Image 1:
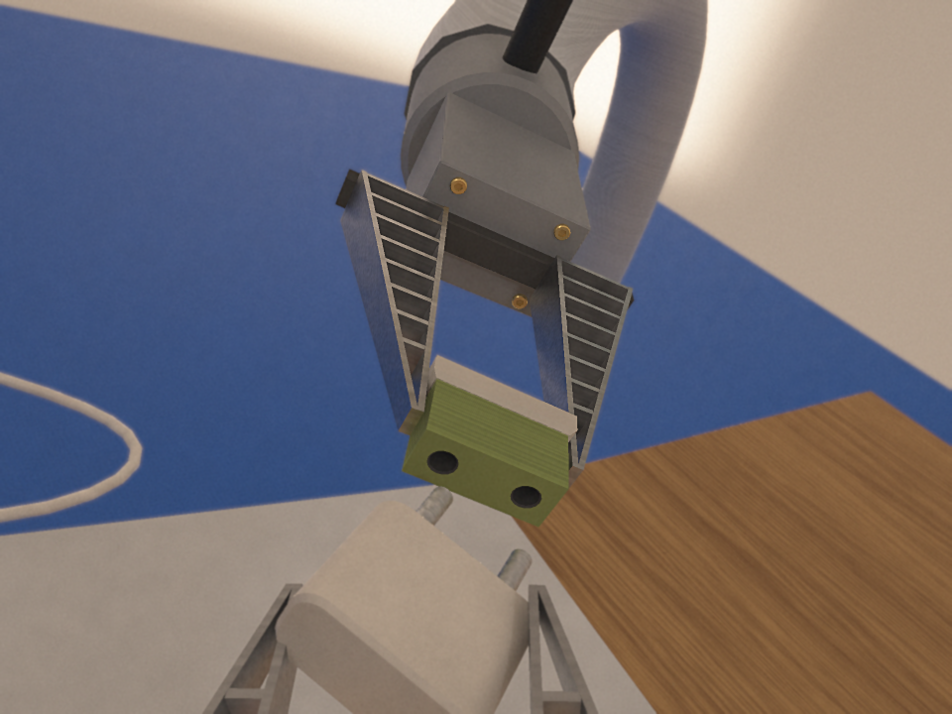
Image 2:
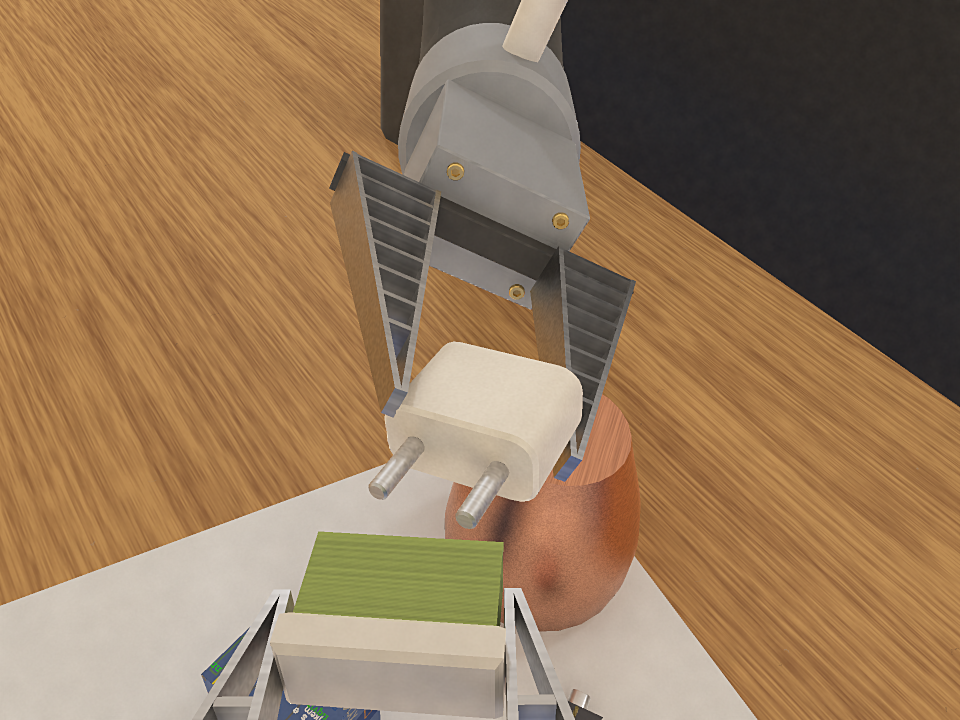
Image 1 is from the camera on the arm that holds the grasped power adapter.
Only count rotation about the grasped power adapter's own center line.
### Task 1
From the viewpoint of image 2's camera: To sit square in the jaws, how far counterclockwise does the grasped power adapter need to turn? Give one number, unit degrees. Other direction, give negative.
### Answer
-31
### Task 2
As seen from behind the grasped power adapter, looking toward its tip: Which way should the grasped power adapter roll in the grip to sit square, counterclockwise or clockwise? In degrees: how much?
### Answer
counterclockwise, 31°
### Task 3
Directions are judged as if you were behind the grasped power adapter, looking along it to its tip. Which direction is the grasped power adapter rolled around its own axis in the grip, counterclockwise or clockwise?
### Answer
clockwise
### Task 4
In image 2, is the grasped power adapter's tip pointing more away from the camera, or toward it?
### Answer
toward
